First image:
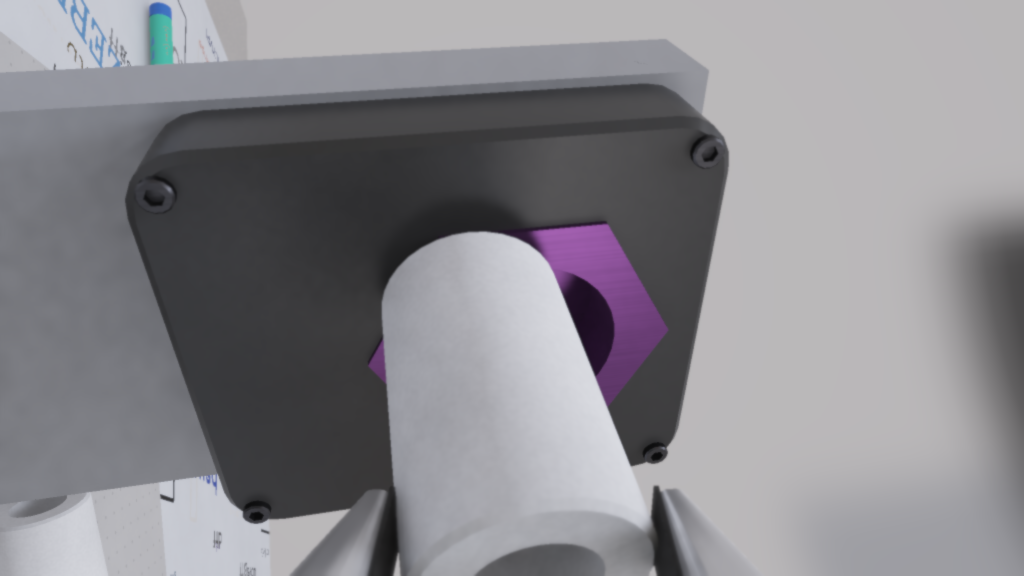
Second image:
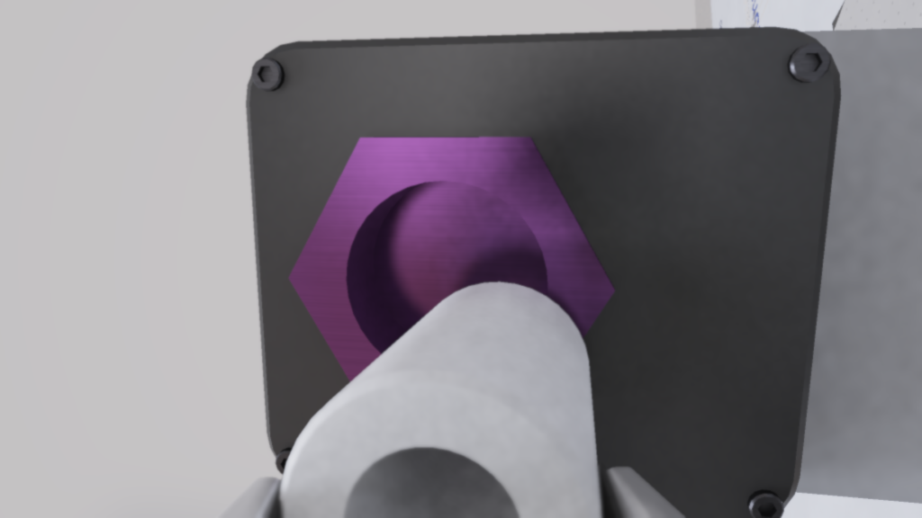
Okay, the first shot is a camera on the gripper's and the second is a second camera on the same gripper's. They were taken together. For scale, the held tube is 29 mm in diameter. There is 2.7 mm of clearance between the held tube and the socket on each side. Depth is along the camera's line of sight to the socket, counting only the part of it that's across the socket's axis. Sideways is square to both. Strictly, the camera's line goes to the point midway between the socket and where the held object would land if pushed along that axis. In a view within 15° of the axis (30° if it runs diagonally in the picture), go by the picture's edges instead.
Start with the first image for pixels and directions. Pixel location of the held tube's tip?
(471, 306)

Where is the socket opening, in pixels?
(523, 347)

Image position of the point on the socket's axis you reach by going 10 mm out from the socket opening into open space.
(535, 384)

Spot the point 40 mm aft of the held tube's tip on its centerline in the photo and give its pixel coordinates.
(519, 516)

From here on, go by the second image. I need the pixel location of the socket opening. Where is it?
(444, 284)

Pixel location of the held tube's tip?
(498, 370)

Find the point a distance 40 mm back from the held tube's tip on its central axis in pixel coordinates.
(451, 486)

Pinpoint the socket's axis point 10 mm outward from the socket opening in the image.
(431, 298)

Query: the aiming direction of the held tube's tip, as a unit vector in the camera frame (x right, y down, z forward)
[0.18, -0.12, 0.98]

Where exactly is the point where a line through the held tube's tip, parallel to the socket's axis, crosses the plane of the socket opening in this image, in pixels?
(501, 362)

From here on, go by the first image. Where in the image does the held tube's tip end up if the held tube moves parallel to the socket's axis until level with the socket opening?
(468, 293)

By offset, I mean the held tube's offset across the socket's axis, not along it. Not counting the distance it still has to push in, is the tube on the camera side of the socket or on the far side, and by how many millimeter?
On the camera side, 14.9 mm.

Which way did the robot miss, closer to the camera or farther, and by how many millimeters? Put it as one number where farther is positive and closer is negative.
-14.9 mm

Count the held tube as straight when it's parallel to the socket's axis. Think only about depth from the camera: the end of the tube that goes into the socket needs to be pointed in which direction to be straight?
Away from the camera

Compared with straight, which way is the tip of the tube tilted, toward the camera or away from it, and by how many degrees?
Toward the camera, 4°

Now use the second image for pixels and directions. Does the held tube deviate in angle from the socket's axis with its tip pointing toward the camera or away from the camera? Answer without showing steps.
away

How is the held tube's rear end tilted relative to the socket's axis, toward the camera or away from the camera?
toward
